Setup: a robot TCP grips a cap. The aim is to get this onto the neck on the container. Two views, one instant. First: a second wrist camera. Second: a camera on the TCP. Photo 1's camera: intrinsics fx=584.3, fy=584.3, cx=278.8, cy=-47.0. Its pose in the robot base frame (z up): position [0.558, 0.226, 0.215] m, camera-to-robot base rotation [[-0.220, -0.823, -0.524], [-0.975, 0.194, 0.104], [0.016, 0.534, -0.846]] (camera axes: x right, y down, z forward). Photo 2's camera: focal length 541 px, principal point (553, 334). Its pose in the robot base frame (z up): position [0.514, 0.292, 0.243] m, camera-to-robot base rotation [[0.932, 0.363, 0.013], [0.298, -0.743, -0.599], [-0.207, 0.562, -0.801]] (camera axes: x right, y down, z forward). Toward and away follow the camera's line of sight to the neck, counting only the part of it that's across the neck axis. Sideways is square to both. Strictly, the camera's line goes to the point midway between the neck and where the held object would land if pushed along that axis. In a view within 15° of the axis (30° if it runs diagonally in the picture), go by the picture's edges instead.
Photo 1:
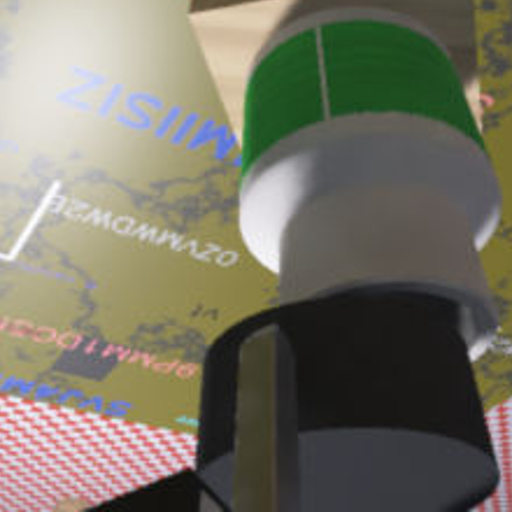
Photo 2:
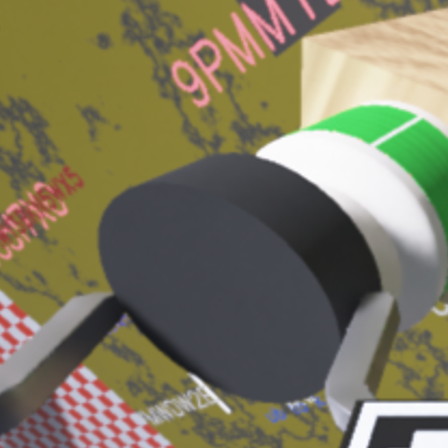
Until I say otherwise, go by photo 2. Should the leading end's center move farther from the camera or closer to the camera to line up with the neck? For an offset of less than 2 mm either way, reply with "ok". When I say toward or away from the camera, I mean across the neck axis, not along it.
farther
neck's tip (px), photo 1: (389, 339)
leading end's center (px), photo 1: (335, 365)
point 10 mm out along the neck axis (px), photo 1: (403, 430)
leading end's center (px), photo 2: (277, 265)
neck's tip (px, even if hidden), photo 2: (283, 293)
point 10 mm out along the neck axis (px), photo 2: (243, 326)
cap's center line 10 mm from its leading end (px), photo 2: (233, 298)
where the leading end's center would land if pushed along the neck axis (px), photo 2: (288, 257)
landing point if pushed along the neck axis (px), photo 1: (333, 343)
